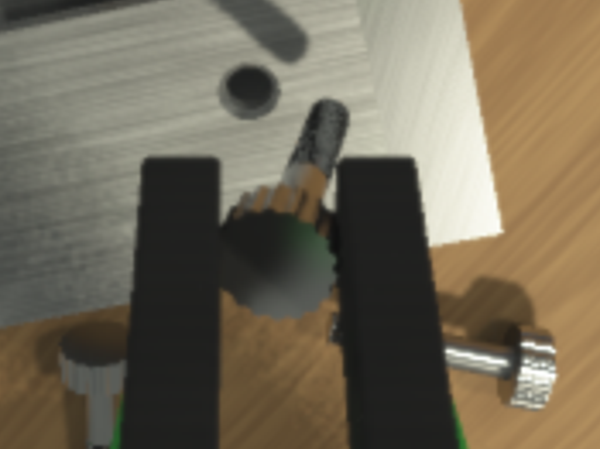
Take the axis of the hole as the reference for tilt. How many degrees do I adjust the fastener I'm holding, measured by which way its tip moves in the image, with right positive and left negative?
-13°

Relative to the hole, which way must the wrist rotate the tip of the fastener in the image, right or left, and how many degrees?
Left, 13 degrees

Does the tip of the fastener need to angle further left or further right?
Further left

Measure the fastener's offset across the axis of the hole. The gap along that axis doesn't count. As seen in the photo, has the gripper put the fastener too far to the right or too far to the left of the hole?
It has put it too far to the right.

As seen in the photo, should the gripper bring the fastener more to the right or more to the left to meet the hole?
It should bring it more to the left.
